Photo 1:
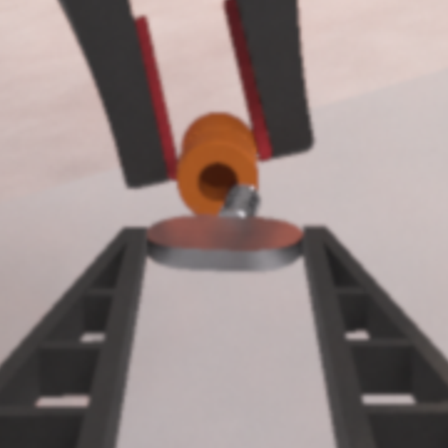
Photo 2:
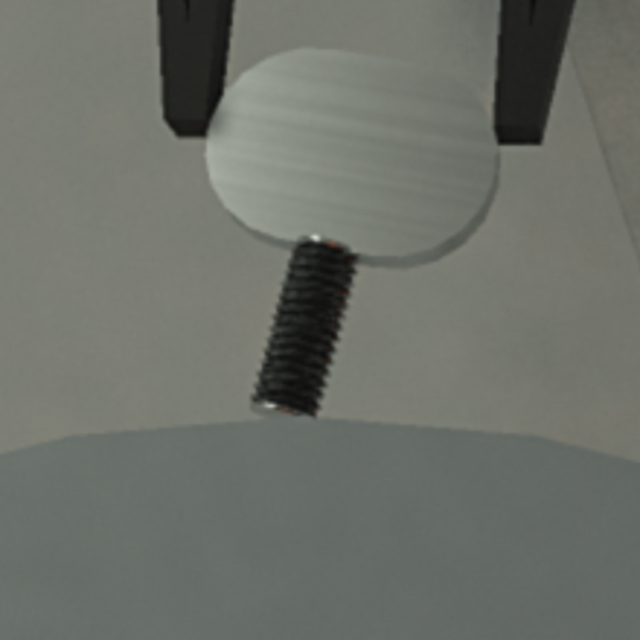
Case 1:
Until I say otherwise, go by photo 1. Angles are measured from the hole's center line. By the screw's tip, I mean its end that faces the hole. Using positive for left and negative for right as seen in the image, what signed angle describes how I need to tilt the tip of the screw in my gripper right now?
9°
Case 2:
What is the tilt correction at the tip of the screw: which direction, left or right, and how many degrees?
Left, 9°
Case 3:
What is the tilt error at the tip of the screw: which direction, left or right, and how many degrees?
Right, 9°
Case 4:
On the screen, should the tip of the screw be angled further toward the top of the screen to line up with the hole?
No
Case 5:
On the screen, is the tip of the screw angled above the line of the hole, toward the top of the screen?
Yes
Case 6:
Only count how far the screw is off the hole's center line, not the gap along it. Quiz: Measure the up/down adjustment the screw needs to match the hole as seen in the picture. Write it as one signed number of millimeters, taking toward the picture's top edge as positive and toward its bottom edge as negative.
+0.8 mm
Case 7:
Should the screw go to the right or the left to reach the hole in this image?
The left
